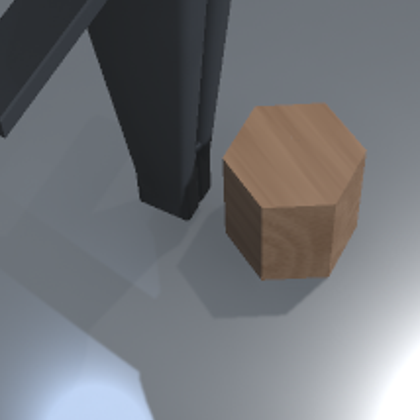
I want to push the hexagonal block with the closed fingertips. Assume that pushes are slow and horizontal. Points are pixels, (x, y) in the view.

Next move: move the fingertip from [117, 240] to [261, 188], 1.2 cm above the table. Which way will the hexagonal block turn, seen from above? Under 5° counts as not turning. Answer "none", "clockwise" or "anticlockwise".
clockwise
